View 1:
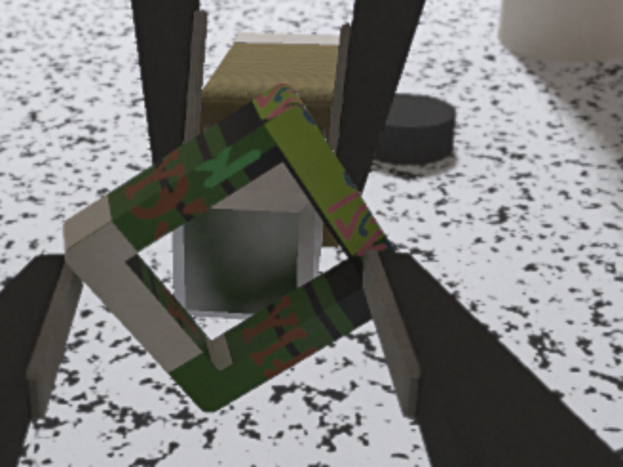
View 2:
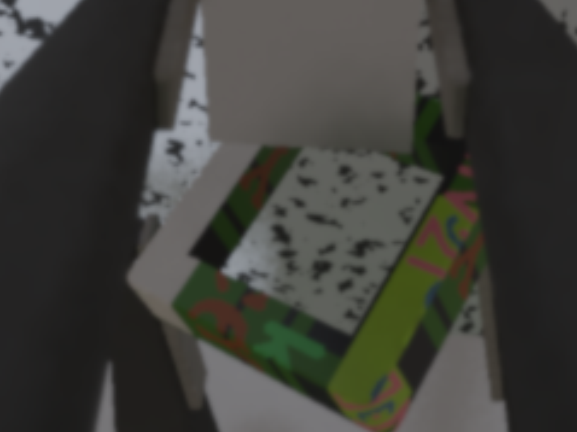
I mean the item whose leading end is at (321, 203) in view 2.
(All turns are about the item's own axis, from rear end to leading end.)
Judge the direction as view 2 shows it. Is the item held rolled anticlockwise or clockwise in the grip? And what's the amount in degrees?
31° clockwise

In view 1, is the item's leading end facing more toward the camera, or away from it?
away
